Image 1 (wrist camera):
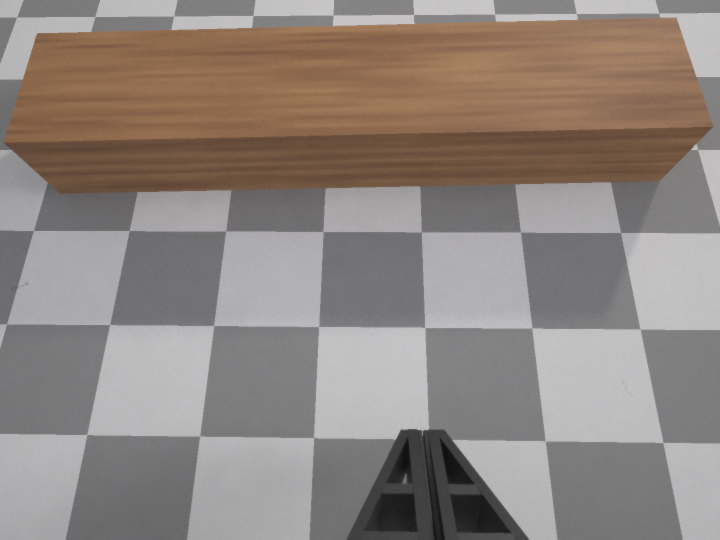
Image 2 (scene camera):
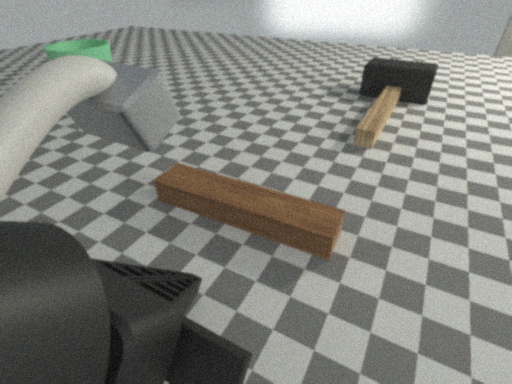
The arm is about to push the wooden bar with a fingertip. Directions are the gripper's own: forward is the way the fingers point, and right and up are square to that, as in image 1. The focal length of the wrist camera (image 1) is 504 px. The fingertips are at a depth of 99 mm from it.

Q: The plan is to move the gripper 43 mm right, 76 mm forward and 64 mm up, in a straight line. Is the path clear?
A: No.

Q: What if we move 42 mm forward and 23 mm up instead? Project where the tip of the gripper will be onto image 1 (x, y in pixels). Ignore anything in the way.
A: (411, 248)

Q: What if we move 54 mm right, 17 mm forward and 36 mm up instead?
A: (707, 248)
